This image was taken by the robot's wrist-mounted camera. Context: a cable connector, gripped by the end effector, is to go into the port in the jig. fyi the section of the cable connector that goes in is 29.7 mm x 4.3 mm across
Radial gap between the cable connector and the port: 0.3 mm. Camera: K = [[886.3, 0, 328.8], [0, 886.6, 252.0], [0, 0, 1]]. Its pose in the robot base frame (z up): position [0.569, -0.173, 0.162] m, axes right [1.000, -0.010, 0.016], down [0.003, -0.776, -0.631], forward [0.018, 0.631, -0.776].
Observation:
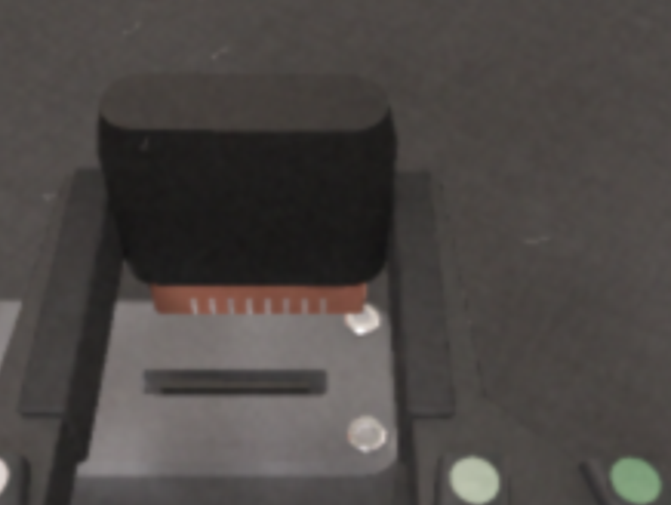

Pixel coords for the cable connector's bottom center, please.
(260, 303)

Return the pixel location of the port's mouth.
(234, 381)

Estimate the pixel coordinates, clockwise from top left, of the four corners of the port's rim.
(141, 368), (329, 369), (329, 395), (137, 394)

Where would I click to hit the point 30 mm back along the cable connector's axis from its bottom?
(248, 151)

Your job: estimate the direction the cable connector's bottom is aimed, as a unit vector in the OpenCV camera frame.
[-0.02, 0.63, 0.78]

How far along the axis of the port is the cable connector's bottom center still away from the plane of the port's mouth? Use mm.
20.1 mm

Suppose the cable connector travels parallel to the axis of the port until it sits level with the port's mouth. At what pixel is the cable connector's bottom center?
(265, 377)

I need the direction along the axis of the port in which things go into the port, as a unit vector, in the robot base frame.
[0.00, 0.00, -1.00]

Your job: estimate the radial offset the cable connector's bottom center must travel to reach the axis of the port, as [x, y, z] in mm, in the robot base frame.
[-4.9, -0.9, 0.0]

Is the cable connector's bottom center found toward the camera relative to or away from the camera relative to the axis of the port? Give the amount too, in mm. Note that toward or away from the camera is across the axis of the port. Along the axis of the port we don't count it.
away, 0.2 mm

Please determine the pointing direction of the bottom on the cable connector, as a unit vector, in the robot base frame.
[0.00, 0.00, -1.00]

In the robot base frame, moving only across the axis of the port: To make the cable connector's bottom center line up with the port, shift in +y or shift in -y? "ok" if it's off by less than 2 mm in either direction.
ok

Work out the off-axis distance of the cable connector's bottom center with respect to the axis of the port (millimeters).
5.0 mm
